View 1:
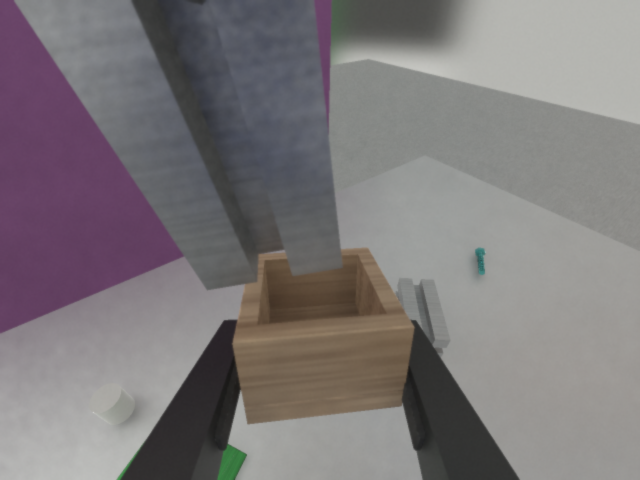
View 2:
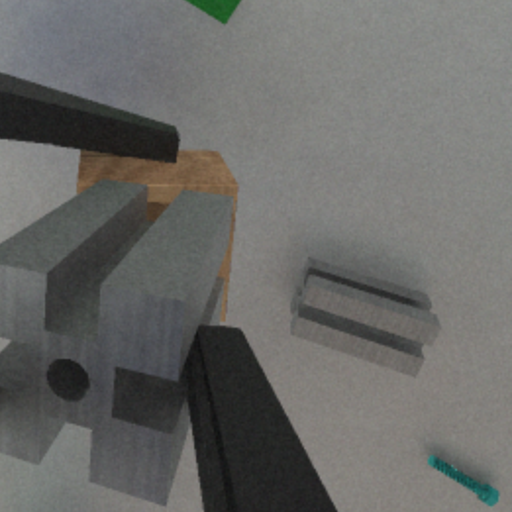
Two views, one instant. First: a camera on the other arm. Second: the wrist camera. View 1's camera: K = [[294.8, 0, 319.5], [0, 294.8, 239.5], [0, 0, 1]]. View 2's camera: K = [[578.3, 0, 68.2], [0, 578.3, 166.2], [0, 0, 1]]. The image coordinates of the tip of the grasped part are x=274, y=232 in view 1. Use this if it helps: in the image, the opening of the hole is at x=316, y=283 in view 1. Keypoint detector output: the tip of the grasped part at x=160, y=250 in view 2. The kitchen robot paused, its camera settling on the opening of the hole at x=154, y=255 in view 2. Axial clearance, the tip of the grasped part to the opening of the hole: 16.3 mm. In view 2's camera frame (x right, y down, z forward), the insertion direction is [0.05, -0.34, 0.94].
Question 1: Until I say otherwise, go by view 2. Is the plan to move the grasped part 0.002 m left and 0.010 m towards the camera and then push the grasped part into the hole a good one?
Not yet. That move goes the wrong way. Tilt the grasped part's tail end 16.1° right and 12.6° away from the camera, pivoting on its tip. Move the grasped part 0.002 m left and 0.010 m away from the camera. Then slide it straight in.

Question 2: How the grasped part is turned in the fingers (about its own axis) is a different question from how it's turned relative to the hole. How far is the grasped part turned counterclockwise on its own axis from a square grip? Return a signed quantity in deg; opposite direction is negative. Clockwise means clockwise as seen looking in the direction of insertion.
-1.5
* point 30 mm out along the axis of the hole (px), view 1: x=314, y=177
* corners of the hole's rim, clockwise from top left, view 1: x=264, y=260, x=357, y=254, x=386, y=313, x=257, y=324
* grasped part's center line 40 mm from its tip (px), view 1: x=217, y=51
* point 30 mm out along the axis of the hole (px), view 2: x=166, y=323
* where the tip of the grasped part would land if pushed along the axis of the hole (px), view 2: x=154, y=219
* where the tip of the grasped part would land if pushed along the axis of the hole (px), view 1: x=279, y=286
